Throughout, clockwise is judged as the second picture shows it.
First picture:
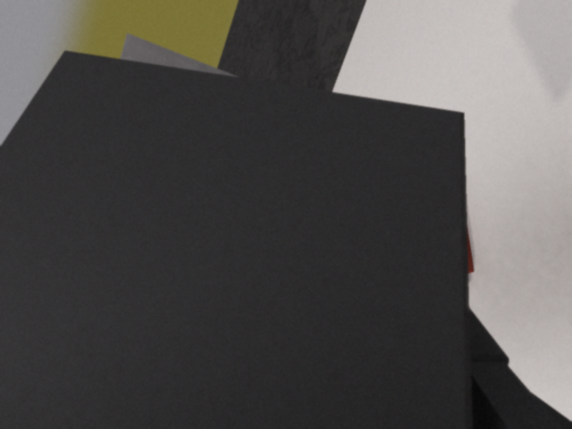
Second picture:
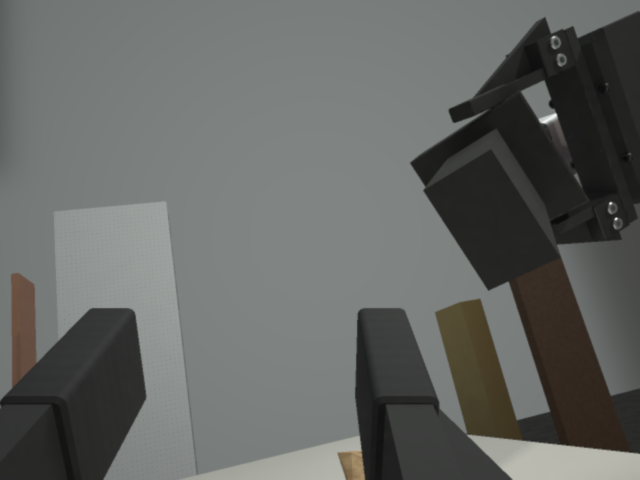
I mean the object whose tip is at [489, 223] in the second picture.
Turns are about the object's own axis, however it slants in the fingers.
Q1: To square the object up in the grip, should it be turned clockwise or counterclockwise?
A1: Clockwise

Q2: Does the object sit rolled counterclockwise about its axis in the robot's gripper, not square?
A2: Yes
